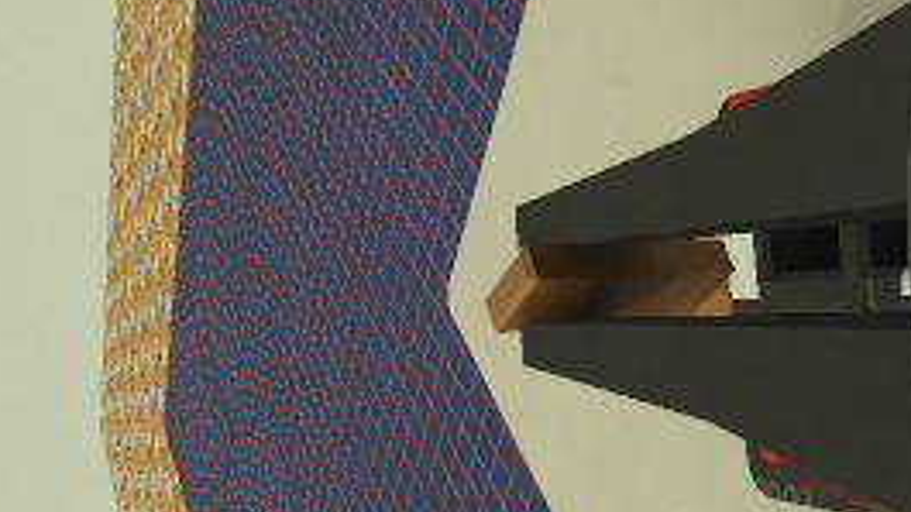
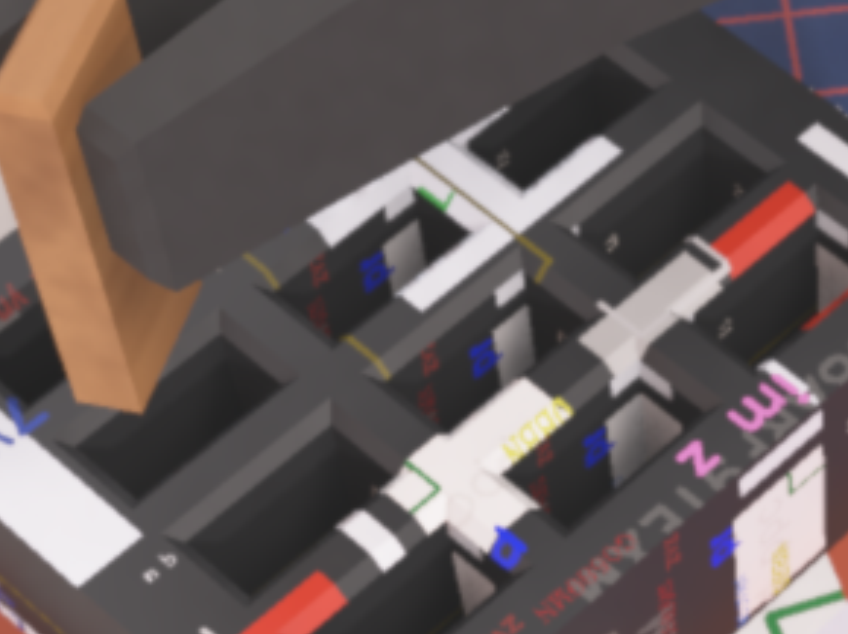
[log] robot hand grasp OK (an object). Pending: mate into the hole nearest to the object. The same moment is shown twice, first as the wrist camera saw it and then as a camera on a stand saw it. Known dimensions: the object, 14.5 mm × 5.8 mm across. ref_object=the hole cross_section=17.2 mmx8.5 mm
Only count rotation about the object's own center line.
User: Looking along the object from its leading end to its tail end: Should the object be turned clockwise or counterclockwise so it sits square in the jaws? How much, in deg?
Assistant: 29 deg counterclockwise

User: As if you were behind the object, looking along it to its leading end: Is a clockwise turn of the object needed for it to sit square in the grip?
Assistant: yes

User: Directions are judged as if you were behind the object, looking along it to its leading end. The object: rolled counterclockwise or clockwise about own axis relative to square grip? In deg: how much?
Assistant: 29 deg counterclockwise

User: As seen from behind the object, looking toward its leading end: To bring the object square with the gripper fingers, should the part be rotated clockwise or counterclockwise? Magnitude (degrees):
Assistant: 29 deg clockwise
